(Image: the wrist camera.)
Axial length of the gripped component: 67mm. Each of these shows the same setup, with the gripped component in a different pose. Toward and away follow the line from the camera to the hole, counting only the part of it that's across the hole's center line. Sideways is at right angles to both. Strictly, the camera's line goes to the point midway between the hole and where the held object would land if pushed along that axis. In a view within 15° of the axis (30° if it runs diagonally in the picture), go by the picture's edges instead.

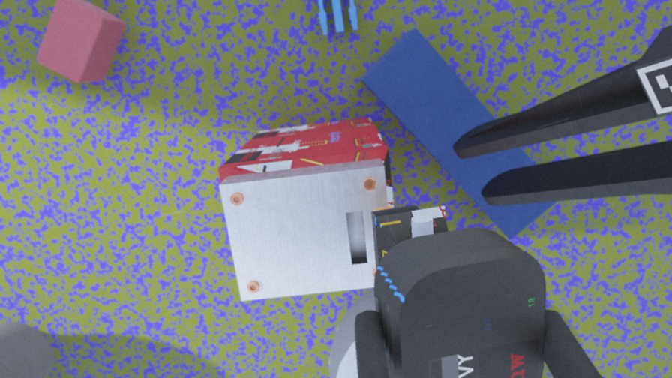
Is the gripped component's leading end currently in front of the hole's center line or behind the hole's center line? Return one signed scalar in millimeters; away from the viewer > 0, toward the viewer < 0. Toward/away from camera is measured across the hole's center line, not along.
-4.3
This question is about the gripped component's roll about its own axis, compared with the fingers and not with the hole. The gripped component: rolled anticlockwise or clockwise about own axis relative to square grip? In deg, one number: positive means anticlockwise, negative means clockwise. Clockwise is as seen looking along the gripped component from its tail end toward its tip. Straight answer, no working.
5.7
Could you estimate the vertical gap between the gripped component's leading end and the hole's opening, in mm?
8.5

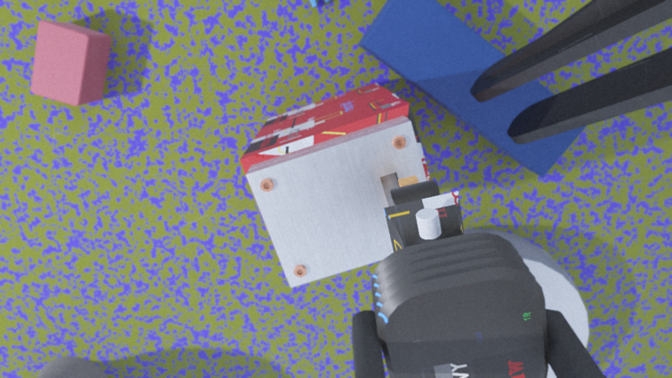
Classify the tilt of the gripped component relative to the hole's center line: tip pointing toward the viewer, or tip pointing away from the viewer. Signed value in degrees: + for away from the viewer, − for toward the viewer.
-7.0
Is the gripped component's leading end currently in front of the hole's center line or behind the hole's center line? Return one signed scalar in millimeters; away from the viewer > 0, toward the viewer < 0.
-1.1
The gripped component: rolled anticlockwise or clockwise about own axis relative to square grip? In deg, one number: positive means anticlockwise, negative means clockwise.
13.9
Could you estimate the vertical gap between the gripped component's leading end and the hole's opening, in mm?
7.0

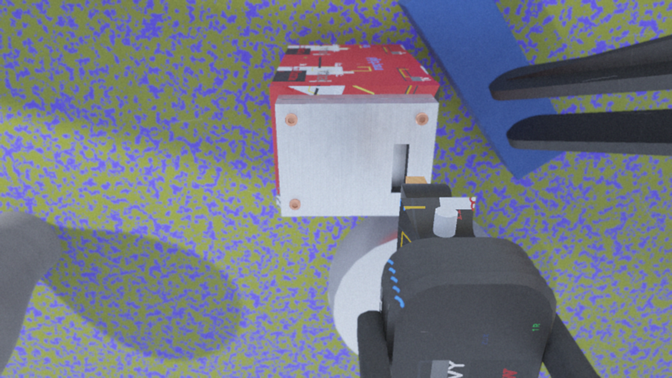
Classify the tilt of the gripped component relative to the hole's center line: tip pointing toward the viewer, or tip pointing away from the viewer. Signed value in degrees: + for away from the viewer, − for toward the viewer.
0.0
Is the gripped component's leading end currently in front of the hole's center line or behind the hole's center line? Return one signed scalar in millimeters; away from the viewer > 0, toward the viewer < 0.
0.0
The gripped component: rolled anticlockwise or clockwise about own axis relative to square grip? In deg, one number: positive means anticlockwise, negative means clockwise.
0.0
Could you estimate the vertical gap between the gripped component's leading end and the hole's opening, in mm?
24.1

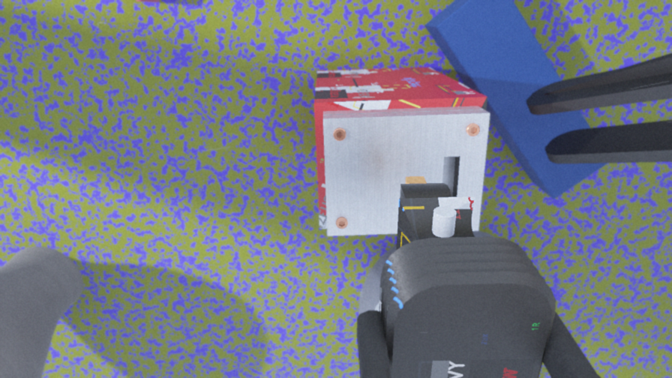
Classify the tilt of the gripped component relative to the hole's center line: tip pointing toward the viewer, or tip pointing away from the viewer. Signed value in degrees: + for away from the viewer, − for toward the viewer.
-3.9
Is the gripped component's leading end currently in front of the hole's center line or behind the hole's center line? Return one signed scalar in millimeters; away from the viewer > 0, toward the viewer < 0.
-10.4
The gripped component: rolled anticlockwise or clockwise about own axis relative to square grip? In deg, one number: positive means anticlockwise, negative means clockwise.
1.0
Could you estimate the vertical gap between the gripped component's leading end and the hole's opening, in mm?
17.2

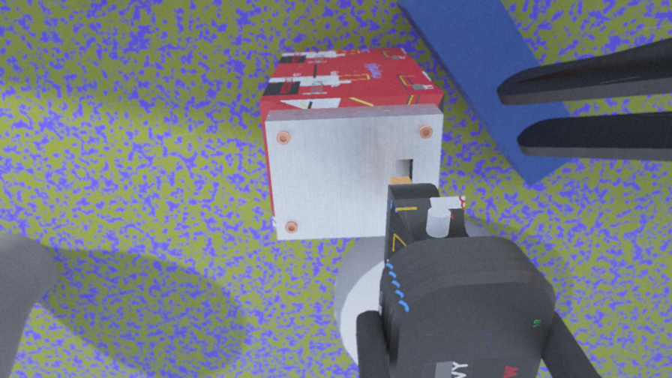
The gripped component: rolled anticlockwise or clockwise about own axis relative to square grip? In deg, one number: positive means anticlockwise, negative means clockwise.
0.0
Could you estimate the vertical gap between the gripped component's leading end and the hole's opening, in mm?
9.4

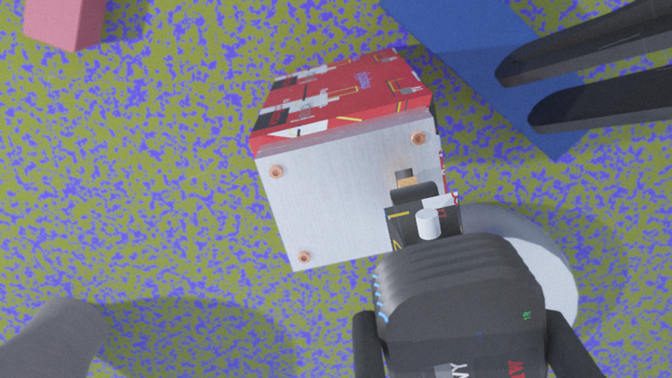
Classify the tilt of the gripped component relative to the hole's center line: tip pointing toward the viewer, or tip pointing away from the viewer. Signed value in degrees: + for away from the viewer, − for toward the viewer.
0.2
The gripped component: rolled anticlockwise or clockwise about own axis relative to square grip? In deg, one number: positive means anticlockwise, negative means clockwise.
13.8
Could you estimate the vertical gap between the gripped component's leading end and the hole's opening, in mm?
2.4

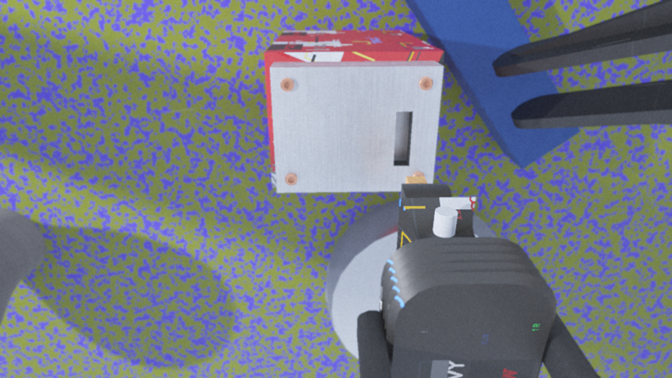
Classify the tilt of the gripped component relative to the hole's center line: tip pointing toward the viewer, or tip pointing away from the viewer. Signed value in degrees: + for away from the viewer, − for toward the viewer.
-2.0
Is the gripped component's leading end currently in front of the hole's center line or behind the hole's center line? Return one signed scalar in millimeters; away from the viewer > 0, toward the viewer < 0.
12.8
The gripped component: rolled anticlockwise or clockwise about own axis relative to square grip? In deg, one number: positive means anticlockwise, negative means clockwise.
0.0
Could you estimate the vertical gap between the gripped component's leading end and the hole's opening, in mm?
18.7

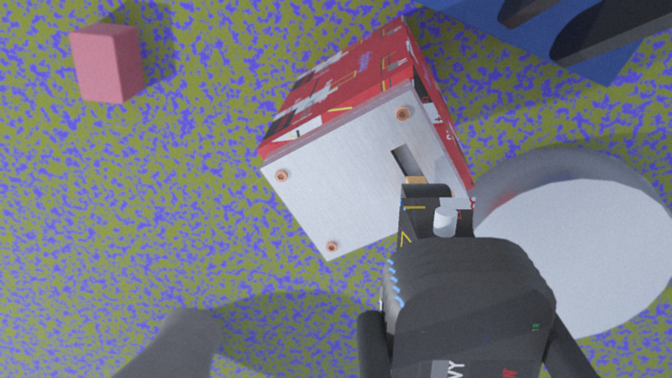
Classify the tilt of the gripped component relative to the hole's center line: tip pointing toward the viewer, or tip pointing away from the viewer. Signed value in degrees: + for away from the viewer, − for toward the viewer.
2.6
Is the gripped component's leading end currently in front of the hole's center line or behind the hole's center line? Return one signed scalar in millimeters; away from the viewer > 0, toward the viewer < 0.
6.3
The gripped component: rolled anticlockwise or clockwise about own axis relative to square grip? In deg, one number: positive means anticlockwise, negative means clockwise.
0.0
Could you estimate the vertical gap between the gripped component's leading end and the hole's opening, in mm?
7.0
